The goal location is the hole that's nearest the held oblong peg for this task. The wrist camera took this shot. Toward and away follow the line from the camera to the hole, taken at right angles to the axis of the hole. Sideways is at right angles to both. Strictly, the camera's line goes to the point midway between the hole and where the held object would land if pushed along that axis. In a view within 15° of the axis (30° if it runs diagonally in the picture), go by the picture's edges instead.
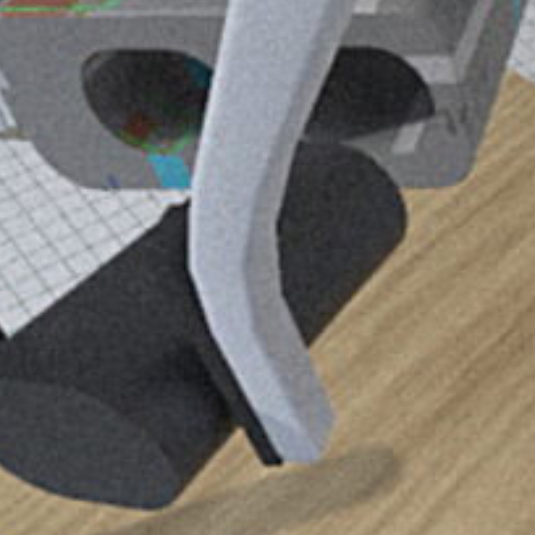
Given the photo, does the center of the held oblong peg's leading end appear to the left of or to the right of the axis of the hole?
right
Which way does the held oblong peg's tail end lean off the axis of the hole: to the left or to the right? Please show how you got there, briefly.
Leading end at [327, 198]
50 mm back along its center line: [89, 423]
If it were straight, that would be at [195, 458]
The difference has a component of 111.7 px to the left
At about 11.59 px/mm, that's 111.7 / 11.59 = 9.6 mm
Its tail end leans asin(9.6 / 50) = 11° that way, so its leading end points to the right
So: left
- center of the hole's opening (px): [358, 102]
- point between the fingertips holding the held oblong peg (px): [168, 447]
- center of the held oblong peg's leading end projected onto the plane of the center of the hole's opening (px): [371, 111]
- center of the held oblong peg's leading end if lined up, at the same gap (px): [311, 189]
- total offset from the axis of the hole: 2.2 mm
